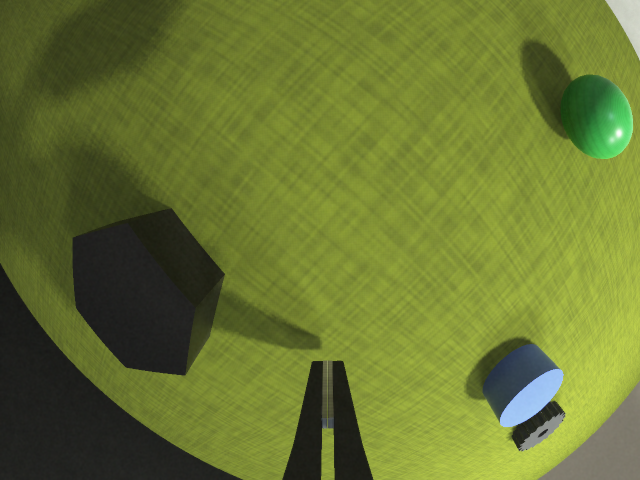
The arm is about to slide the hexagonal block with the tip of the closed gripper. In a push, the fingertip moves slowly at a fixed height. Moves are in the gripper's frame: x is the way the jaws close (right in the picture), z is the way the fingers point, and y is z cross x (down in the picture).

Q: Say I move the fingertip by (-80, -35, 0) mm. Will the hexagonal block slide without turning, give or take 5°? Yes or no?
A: Yes
